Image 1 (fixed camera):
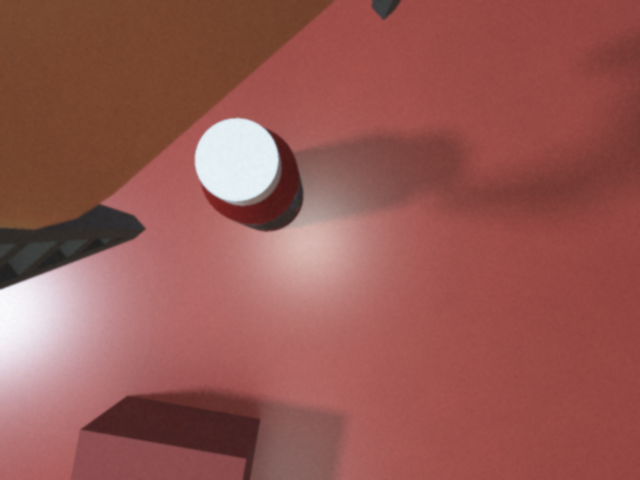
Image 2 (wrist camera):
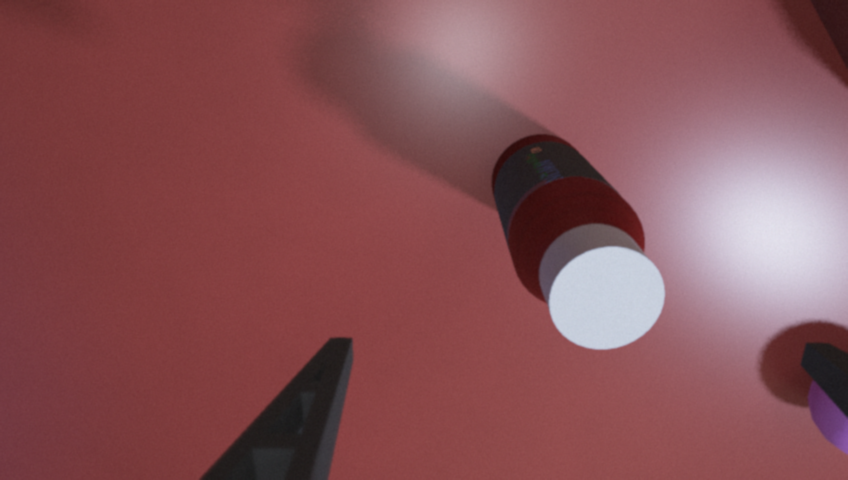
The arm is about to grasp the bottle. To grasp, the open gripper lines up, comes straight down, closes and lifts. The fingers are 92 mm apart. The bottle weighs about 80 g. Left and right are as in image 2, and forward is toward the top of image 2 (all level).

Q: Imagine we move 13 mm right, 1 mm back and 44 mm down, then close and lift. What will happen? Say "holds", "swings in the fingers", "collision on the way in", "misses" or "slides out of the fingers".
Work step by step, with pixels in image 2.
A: Open fingertips: [420, 268] and [758, 271]
Their height above the table: 91 mm
Way in: clear.
The fingers overlap it by 18 mm from their tips.
Width at the pads: 27 mm
Once gripped, the pads press on it head-on.
Weight: about 80 g
Center of mass: [560, 219], 0 mm horizontally from the middle of where it's gripped
The pads can hold that.
Answer: holds

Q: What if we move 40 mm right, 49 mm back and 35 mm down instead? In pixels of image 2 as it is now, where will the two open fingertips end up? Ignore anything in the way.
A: [515, 431] and [838, 436]
